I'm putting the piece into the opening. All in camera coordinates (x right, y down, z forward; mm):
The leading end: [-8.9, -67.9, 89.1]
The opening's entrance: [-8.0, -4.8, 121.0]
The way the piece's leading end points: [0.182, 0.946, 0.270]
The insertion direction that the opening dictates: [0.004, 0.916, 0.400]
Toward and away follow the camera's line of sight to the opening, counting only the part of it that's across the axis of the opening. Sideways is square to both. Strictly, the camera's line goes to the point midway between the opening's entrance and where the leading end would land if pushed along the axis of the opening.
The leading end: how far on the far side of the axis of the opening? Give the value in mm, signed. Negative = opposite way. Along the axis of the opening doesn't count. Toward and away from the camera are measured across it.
-4
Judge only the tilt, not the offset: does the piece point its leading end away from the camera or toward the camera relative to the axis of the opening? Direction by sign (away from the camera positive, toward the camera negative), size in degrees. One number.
-8.4
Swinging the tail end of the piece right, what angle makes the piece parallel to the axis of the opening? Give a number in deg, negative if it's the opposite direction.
9.6
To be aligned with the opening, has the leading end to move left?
no
